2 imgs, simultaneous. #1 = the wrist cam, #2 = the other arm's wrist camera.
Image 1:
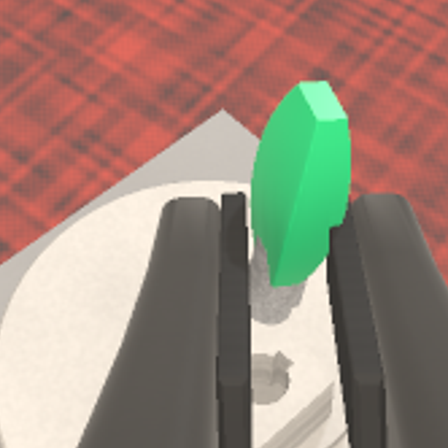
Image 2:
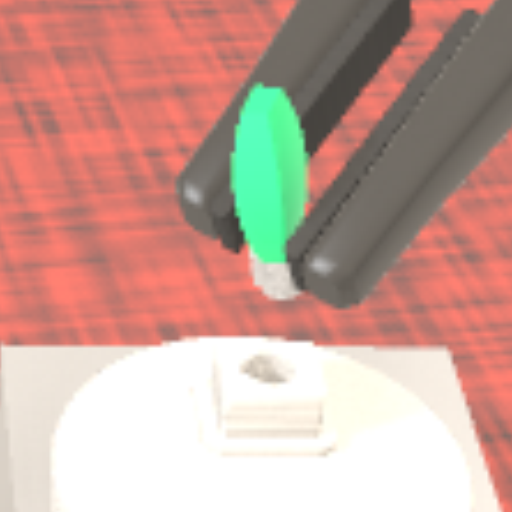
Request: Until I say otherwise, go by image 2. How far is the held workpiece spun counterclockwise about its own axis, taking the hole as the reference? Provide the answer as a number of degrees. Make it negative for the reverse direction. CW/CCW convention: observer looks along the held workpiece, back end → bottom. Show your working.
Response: Across its bottom, its midline runs from [259, 283] to [308, 289]
Matched to the hole, that would run from [258, 290] to [309, 282]
So it's rolled about 25° clockwise
So: -25
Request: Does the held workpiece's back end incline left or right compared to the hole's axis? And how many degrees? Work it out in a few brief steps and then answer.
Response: Bottom at [283, 286]
20 mm back along its center line: [266, 141]
If it were straight, that would be at [307, 140]
The difference has a component of 39.7 px left
At about 9.36 px/mm, that's 39.7 / 9.36 = 4.2 mm
Its back end leans asin(4.2 / 20) = 12° that way, so its bottom points right
So: Left, 12°
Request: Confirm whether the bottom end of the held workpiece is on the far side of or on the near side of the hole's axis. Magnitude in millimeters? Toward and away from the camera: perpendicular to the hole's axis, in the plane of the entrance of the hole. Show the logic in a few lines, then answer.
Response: Image 2: bottom at [283, 286], hole at [270, 368]
Image 1: bottom at [265, 305], hole at [261, 378]
Let g be the gap along the axis, d the offset away from image 2's camera, and s the offset to the right in image 2
s ≈ 0.0 mm
In image 2 it looks 9.5 mm out along the axis: 0.78 g + 0.63 d = 9.5
In image 1 it looks 6.5 mm out along the axis: 0.54 g - 0.7 d - 0.47 s = 6.5
Solving: g = 12.1 mm, d = 0.1 mm
So: Far side, 0.1 mm
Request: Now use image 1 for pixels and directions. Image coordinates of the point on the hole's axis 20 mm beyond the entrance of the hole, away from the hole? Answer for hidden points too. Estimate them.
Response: [268, 252]
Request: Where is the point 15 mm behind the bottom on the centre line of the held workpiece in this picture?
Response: [298, 188]
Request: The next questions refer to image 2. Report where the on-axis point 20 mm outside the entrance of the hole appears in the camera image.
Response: [292, 230]
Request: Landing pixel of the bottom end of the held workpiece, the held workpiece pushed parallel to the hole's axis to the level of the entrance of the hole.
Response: [270, 368]
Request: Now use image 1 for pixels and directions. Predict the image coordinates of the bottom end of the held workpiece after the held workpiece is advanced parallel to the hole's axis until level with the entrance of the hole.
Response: [261, 379]
